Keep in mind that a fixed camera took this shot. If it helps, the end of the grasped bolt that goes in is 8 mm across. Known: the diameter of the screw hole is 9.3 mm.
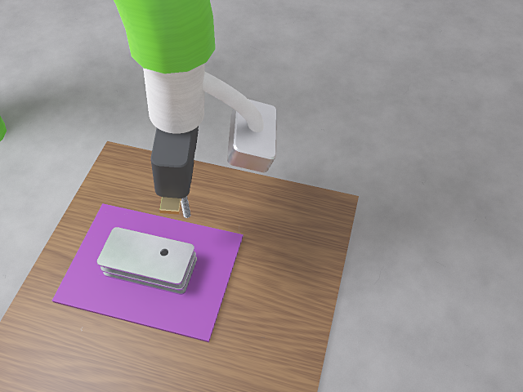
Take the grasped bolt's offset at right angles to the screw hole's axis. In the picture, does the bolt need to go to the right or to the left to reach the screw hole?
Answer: It needs to go to the left.
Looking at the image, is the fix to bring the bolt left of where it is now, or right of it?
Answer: The fix is to bring it left.
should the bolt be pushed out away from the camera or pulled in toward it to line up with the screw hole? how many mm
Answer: pulled in toward the camera, 18.3 mm
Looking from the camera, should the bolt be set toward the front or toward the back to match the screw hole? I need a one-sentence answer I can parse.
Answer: It should be set toward the front.
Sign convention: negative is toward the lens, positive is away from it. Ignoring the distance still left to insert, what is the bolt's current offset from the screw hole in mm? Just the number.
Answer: 18.3
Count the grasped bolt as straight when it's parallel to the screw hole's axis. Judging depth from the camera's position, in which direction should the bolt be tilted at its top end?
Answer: Toward the camera's position
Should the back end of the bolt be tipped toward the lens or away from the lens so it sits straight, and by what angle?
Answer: Toward the lens, 16°
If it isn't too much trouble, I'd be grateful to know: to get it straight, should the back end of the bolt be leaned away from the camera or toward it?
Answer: Toward
